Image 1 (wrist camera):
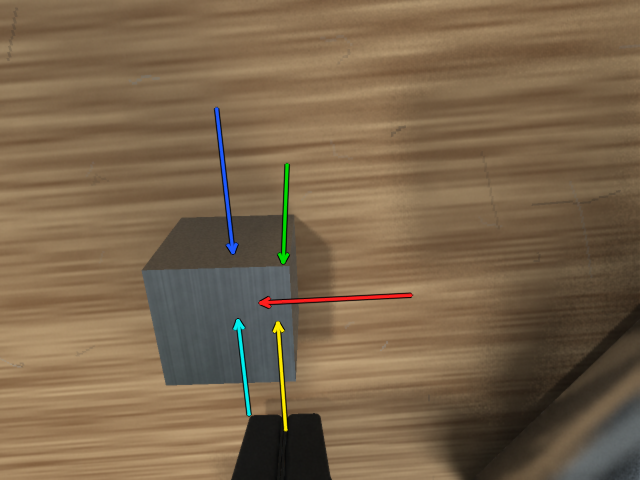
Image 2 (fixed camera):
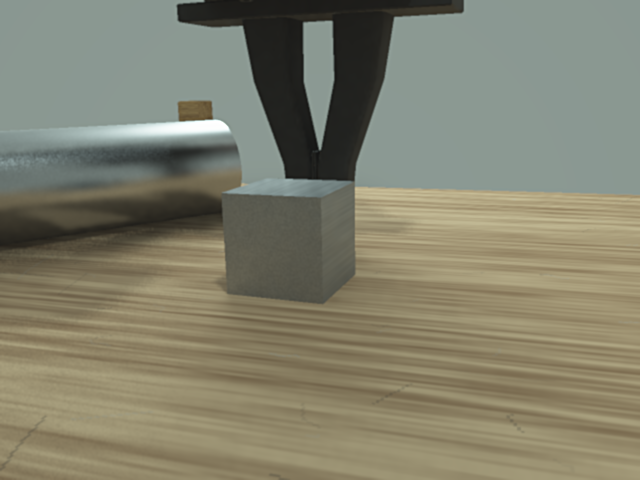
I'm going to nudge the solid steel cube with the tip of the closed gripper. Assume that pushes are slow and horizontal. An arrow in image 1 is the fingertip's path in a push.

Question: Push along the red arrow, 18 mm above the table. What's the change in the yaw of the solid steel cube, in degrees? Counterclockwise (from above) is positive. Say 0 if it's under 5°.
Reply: 0
